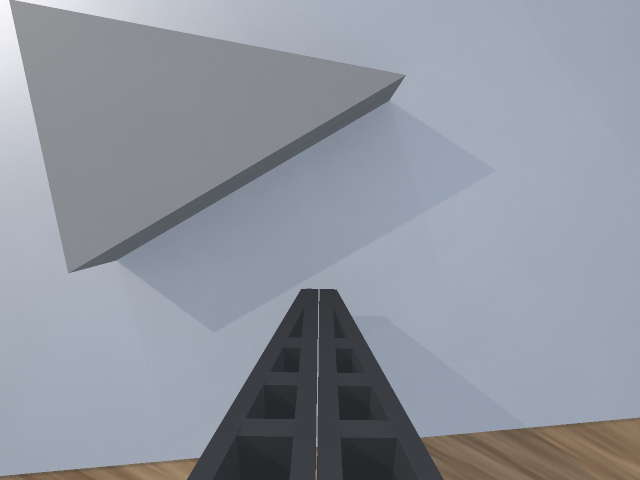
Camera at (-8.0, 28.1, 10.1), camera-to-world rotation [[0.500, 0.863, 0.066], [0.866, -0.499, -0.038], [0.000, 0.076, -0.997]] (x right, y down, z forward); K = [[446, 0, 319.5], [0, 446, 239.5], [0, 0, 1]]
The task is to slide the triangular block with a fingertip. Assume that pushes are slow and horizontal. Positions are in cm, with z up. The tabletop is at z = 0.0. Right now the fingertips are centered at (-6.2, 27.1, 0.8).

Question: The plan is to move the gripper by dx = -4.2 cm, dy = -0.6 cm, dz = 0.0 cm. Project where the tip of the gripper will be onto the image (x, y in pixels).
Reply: (191, 142)

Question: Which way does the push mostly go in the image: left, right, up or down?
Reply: up

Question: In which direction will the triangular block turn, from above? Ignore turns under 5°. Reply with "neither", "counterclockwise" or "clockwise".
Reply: neither

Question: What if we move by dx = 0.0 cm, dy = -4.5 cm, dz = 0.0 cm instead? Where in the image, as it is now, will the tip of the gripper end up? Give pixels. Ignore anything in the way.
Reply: (137, 408)
